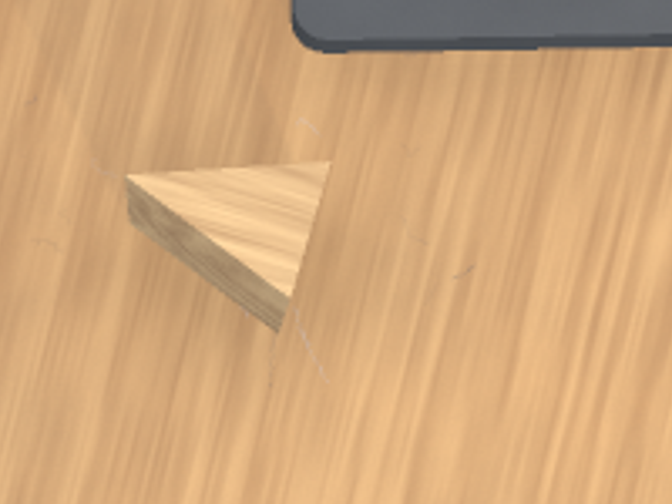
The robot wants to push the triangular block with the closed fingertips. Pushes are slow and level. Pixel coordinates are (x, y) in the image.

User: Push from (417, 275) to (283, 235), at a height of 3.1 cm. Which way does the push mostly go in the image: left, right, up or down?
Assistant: left

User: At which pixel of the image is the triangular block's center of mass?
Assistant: (244, 235)

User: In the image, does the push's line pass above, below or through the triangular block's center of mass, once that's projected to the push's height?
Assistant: Through it

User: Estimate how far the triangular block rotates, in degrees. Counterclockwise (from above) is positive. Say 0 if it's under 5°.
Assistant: 0
